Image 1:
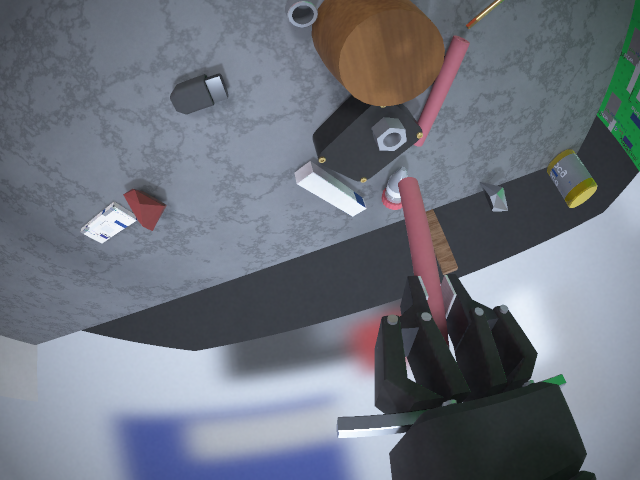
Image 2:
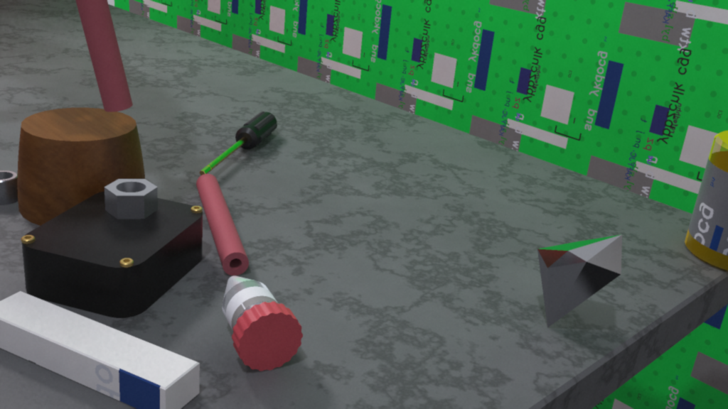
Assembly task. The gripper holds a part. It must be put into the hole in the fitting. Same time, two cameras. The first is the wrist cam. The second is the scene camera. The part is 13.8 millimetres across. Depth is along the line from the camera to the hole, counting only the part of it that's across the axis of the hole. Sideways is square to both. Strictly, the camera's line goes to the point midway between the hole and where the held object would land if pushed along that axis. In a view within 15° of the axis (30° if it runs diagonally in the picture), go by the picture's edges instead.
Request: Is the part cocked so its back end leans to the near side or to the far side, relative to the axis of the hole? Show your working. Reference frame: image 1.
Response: If it were straight, the part would be seen about 58° from end-on
It's seen about 51° from end-on
Its back end leans 58 - 51 = 7° to the near side, so its leading end points to the far side
=> near side

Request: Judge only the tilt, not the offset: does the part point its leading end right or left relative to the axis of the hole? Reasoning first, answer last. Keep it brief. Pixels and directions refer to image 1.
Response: Leading end at (407, 183)
50 mm back along its center line: (422, 251)
If it were straight, that would be at (436, 249)
The difference has a component of 13.7 px left
At about 1.69 px/mm, that's 13.7 / 1.69 = 8.1 mm
Its back end leans asin(8.1 / 50) = 9° that way, so its leading end points right
=> right

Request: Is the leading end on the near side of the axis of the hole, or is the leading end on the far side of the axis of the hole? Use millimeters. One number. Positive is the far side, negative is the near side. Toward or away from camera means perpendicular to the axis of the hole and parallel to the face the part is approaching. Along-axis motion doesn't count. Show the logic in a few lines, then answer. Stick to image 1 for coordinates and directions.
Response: Image 1: leading end at (407, 183), hole at (392, 139)
Image 2: leading end at (118, 107), hole at (131, 187)
Let g be the gap along the axis, d the offset away from image 1's camera, and s the offset to the right in image 1
s ≈ -4.3 mm
In image 1 it looks 30.6 mm out along the axis: 0.75 g + 0.67 d + 0.01 s = 30.6
In image 2 it looks 39.7 mm out along the axis: 0.92 g - 0.29 d + 0.24 s = 39.7
Solving: g = 43.4 mm, d = -2.8 mm
=> -2.8

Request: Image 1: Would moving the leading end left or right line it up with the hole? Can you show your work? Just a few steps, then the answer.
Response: Leading end at (407, 183), hole at (392, 139)
Gap along the axis ≈ 43.3 mm
Pushed straight in, it lands at (386, 140)
Its miss has a component of 5.6 px left
Scale that way ≈ 1.3 px/mm
Offset = 5.6 / 1.3 = 4.3 mm
=> right
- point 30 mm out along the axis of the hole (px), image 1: (407, 168)
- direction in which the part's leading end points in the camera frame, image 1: [0.00, -0.87, 0.49]
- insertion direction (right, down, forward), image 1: [-0.20, -0.86, 0.46]
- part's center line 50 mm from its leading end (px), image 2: (92, 5)
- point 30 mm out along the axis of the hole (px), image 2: (129, 132)
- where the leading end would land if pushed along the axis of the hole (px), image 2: (121, 187)
